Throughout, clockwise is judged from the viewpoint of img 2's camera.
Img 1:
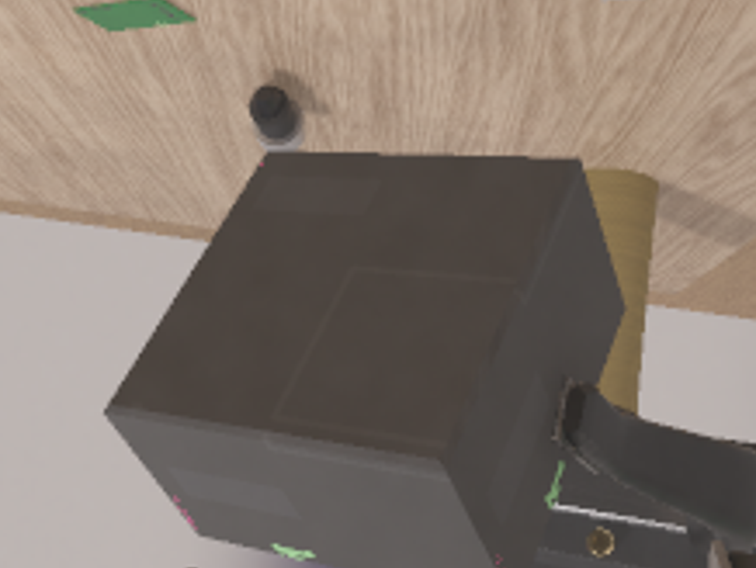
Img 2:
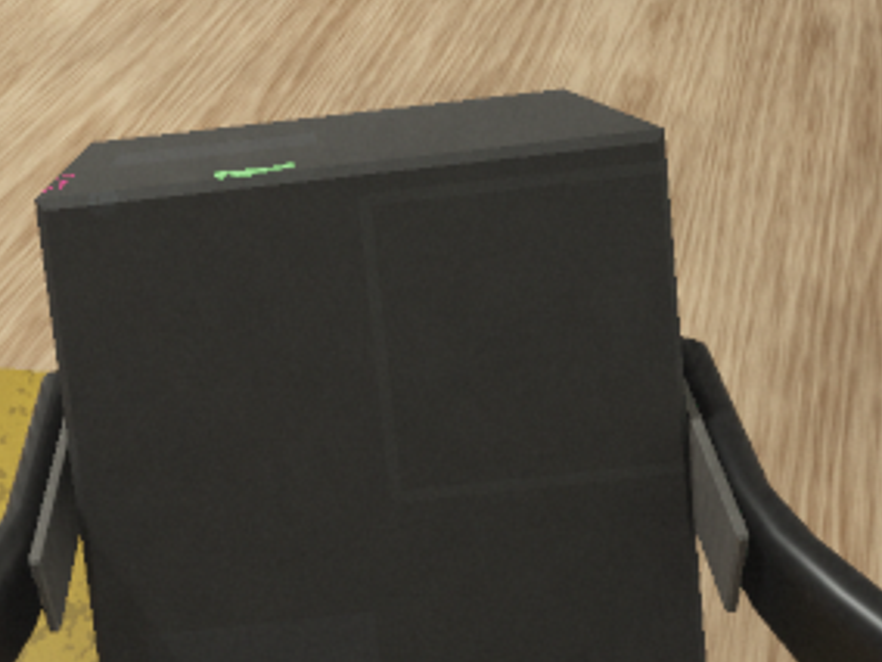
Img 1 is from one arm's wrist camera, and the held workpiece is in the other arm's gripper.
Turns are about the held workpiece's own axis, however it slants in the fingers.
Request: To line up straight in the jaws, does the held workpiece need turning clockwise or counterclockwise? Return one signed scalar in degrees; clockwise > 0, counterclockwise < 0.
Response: 2
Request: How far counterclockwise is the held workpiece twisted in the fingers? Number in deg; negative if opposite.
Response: 2
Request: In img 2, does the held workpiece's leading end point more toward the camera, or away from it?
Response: away
